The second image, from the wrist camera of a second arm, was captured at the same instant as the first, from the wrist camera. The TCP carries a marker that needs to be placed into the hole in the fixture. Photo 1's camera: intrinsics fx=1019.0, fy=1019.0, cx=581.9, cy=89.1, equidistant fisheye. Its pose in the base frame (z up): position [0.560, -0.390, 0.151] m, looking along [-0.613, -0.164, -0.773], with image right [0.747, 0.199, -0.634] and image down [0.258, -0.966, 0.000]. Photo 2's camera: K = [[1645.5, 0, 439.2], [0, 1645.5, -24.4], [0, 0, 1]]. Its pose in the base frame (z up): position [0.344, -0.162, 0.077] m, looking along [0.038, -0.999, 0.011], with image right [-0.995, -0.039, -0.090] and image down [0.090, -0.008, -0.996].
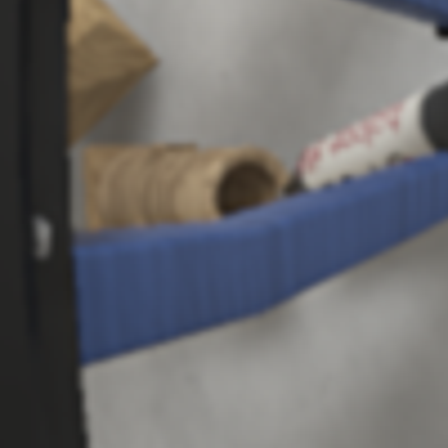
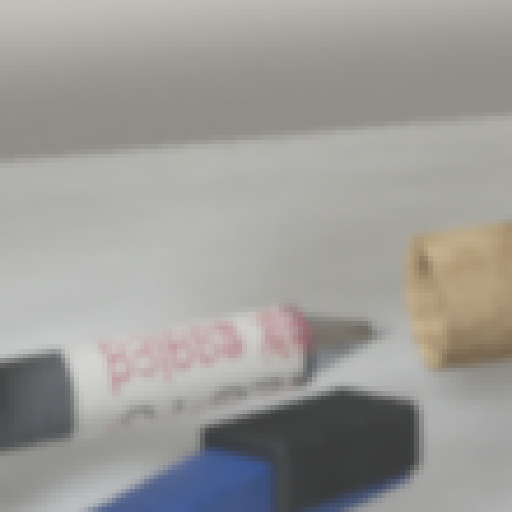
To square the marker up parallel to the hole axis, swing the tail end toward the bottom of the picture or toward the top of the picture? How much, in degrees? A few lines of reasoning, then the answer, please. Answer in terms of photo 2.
Leading end at (391, 327)
50 mm back along its center line: (133, 379)
If it were straight, that would be at (118, 368)
The difference has a component of 12.0 px toward the bottom of the picture
At about 5.91 px/mm, that's 12.0 / 5.91 = 2.0 mm
Its tail end leans asin(2.0 / 50) = 2° that way, so its leading end points toward the top of the picture
Answer: 2° up
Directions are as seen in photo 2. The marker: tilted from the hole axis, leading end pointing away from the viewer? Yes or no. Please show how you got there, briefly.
If it were straight, the marker would be seen about 76° from end-on
It's seen about 63° from end-on
Its tail end leans 76 - 63 = 13° toward the viewer, so its leading end points away from the viewer
Answer: Yes
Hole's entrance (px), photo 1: (252, 199)
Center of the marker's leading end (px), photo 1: (279, 196)
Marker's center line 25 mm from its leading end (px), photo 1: (338, 170)
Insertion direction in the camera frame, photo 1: [-0.77, 0.08, 0.63]
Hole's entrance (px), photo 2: (423, 302)
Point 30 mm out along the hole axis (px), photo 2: (265, 326)
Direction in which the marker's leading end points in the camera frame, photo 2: [0.86, -0.07, 0.51]
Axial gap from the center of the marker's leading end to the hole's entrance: 6.7 mm
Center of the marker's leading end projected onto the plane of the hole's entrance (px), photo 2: (425, 322)
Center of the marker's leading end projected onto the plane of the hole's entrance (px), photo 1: (264, 196)
